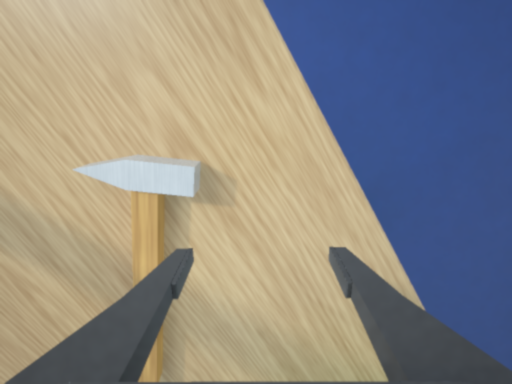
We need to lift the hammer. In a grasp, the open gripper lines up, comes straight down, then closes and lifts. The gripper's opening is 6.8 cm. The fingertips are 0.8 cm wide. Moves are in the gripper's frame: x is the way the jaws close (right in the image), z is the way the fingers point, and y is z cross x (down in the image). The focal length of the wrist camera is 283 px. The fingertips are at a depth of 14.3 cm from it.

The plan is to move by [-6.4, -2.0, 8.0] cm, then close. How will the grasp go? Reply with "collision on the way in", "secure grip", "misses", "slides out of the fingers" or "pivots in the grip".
collision on the way in

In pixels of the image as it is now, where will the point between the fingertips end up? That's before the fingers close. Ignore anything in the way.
[175, 178]
